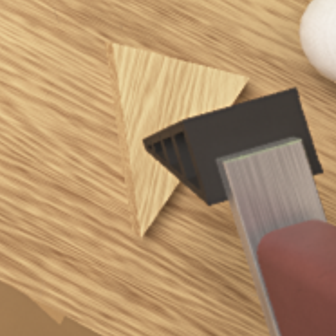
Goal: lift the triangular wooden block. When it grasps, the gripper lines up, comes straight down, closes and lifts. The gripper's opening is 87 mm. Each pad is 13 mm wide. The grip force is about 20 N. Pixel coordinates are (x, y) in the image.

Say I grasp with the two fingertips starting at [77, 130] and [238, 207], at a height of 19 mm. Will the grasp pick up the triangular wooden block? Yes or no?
No
